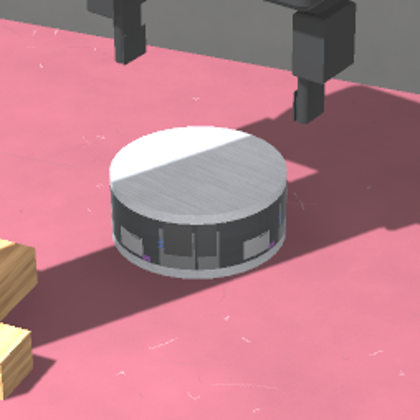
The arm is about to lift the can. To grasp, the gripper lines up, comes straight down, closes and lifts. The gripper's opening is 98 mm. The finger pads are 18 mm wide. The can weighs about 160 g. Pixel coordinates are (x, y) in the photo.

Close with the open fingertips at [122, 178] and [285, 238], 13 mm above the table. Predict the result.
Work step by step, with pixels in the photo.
Way in: clear.
The fingers overlap it by 22 mm from their tips.
Width at the pads: 84 mm
Once gripped, the pads press on it head-on.
Weight: about 160 g
Center of mass: [198, 200], 1 mm horizontally from the middle of where it's gripped
The pads can hold that.
Answer: It's held firmly, and lifts cleanly.
